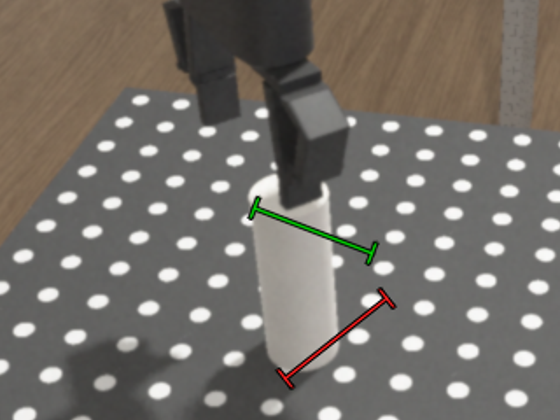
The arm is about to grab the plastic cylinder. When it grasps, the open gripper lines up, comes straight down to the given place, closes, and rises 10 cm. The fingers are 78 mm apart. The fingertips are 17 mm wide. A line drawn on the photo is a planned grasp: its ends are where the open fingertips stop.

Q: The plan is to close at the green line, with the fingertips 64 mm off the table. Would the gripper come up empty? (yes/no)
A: yes
